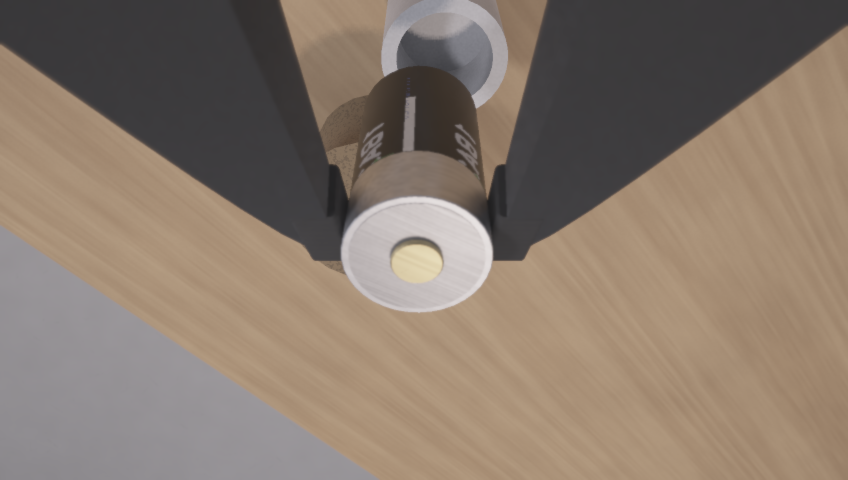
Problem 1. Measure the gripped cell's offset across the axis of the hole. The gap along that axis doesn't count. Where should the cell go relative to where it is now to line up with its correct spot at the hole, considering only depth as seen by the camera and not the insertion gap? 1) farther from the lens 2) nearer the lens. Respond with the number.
1

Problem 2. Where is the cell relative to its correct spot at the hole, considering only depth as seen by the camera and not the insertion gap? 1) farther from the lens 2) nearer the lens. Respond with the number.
2

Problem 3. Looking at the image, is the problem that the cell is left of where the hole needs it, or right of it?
It's left of it.

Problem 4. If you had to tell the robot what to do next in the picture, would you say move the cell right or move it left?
I'd say move it right.
